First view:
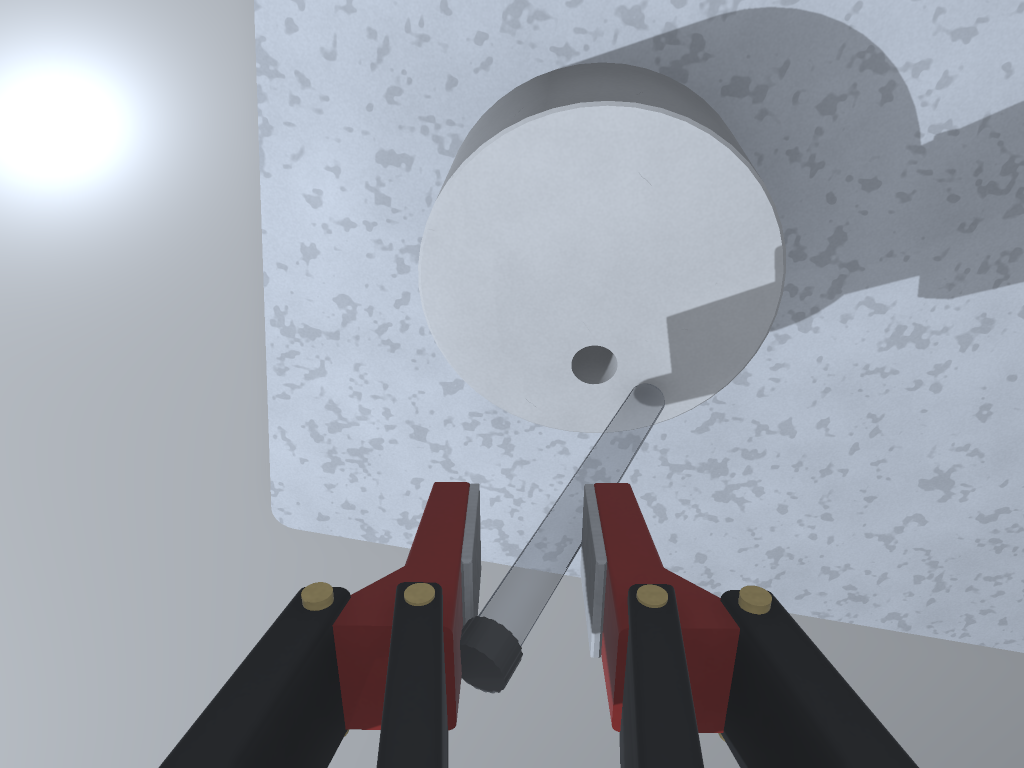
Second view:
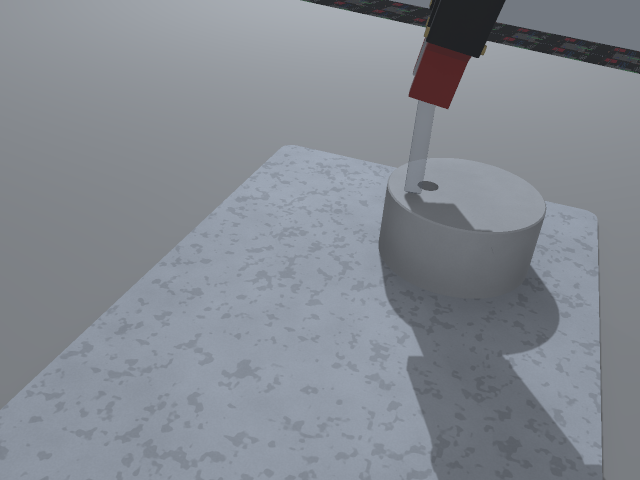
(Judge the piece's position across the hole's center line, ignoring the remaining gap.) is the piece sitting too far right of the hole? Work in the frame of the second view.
no
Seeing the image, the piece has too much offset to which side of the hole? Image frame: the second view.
The left
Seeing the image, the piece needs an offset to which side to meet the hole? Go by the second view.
The right
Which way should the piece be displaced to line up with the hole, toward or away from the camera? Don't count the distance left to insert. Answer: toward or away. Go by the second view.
away
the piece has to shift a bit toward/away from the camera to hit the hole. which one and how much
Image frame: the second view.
away, 14.3 mm
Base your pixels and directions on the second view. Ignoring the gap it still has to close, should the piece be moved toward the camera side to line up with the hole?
No
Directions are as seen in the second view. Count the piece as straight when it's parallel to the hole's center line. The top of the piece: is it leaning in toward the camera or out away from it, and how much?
Out away from the camera, 24 degrees
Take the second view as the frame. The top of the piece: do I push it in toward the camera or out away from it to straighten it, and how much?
In toward the camera, 24 degrees
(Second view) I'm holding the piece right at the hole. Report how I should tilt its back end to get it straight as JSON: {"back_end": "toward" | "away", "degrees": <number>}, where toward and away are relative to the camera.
{"back_end": "toward", "degrees": 24}
